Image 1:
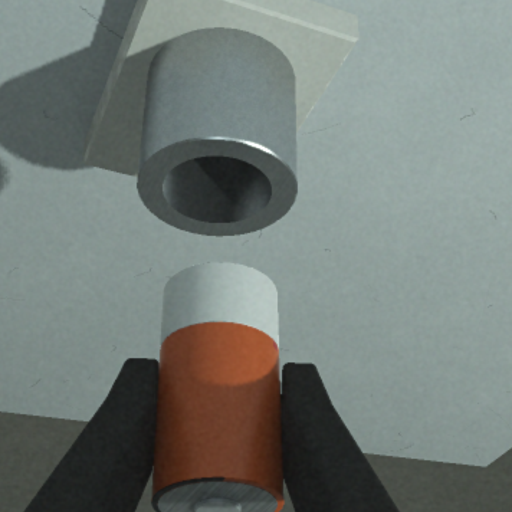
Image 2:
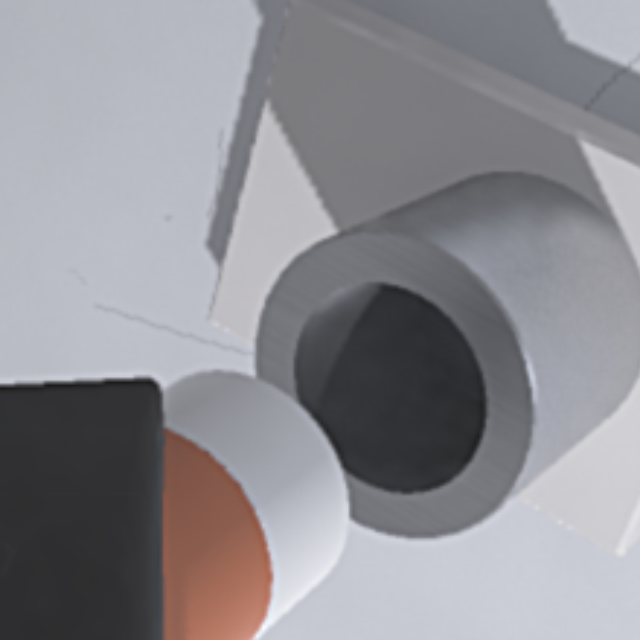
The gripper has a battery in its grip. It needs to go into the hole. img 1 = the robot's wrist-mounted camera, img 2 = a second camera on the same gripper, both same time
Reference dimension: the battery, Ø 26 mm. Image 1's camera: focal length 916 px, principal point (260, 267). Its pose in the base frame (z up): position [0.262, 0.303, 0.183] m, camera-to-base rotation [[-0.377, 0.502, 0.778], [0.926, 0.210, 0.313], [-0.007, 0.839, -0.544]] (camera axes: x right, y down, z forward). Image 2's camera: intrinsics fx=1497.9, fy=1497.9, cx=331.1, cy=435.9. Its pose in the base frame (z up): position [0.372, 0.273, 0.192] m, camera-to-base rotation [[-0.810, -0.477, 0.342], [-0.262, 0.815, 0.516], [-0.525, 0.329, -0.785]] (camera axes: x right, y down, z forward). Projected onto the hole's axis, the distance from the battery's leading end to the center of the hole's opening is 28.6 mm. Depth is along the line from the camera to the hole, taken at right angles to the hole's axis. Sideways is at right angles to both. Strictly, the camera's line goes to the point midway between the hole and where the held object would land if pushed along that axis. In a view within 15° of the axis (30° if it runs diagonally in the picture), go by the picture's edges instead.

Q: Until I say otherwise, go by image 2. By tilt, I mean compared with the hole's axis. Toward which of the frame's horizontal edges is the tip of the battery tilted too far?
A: Toward the top edge
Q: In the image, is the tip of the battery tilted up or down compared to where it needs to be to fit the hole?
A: up
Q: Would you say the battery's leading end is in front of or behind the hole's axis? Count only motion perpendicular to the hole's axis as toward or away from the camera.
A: behind
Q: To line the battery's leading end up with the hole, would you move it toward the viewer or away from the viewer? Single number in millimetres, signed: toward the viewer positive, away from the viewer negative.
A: +2.0
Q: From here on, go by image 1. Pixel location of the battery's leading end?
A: (220, 294)
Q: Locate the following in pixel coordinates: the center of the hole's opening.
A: (217, 191)
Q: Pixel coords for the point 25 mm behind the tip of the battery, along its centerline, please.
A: (219, 392)
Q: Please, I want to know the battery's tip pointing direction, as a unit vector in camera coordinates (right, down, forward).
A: [-0.02, -0.81, 0.59]
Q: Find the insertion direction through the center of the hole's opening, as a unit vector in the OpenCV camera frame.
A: [0.01, -0.84, 0.54]
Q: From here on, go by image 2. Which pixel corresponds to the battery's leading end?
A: (242, 485)
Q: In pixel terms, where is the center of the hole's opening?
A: (387, 390)
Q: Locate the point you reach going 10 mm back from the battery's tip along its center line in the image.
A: (189, 523)
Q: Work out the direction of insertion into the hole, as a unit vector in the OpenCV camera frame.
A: [0.52, -0.33, 0.79]
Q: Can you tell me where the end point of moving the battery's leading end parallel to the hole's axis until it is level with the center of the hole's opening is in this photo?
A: (377, 401)
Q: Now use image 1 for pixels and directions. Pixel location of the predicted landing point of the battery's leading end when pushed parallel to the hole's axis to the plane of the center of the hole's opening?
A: (223, 194)
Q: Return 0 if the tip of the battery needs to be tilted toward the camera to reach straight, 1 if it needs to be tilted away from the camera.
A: 0
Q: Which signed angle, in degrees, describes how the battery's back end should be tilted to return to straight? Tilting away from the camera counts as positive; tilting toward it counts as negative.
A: +3°
